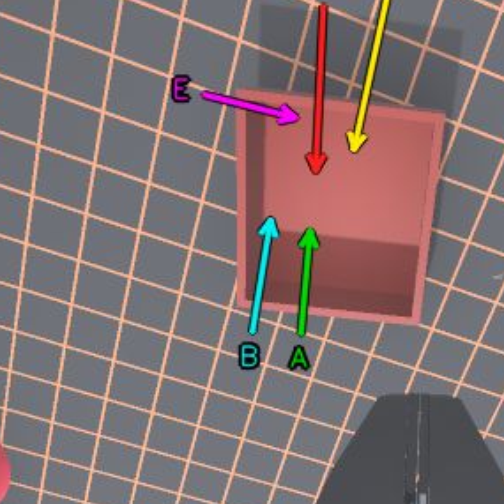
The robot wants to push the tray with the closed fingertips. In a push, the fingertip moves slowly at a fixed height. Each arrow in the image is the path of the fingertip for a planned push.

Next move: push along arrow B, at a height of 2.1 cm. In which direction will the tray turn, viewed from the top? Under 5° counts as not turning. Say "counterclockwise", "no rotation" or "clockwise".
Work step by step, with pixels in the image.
The push goes from (252, 331) to (270, 220).
In the image, it goes mostly up.
The center of mass is at (341, 206). Projected to the push's height, it's at (337, 212).
The push's line passes left of the center of mass.
Pushing up, left of the center of mass, turns it clockwise.
Answer: clockwise
